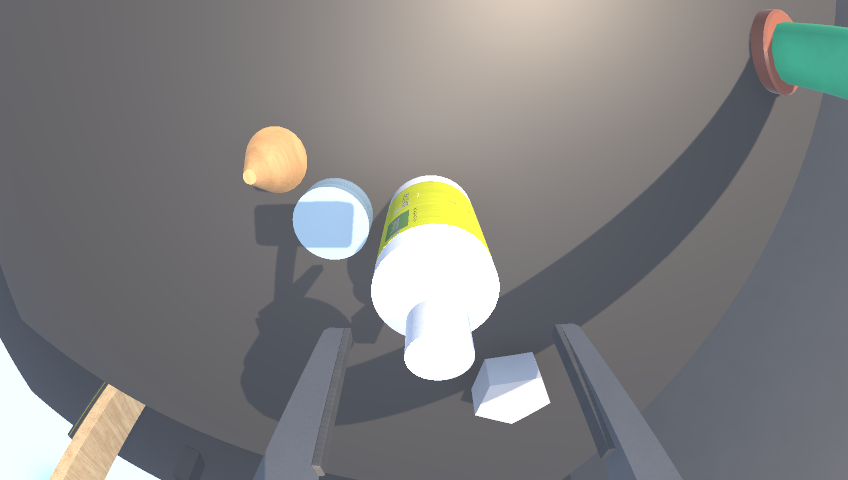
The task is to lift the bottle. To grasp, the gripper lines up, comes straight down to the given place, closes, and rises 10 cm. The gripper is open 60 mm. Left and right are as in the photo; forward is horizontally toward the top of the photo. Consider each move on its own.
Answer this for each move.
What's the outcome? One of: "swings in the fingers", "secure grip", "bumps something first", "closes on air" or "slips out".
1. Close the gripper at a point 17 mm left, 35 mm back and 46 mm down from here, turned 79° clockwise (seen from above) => slips out
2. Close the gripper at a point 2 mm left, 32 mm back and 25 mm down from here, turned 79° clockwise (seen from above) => secure grip
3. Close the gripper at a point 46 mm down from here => closes on air
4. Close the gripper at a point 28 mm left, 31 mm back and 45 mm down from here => bumps something first
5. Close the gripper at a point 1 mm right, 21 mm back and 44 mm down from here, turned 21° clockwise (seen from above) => slips out
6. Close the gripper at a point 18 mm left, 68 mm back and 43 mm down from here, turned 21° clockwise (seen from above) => closes on air
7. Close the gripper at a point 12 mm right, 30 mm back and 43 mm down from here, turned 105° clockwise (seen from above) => slips out
